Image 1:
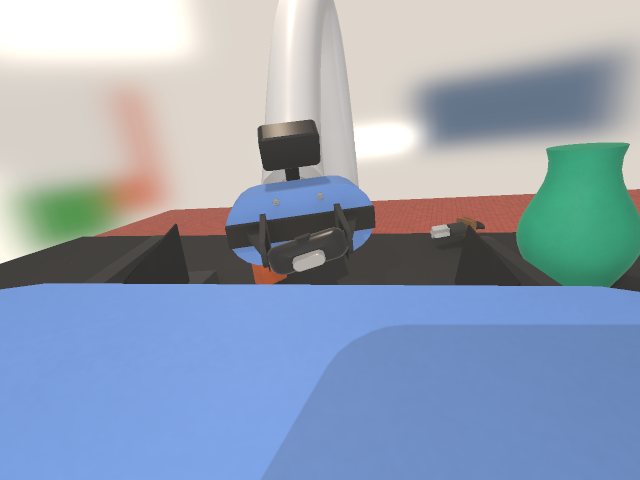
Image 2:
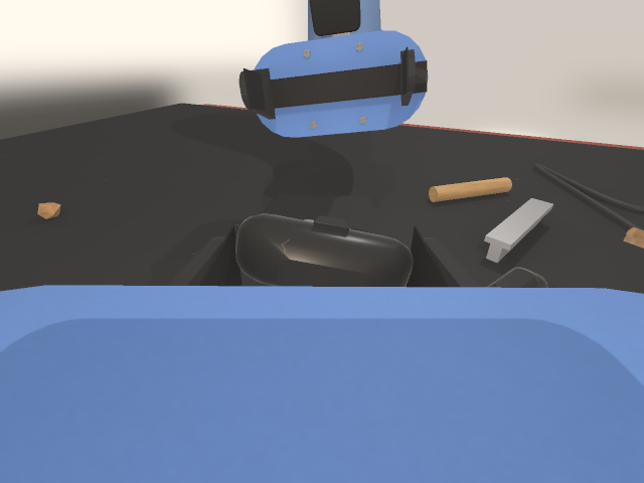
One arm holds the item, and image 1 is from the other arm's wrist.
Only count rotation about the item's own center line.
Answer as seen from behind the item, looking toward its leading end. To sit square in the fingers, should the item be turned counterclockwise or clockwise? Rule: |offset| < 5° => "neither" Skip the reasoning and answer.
Counterclockwise
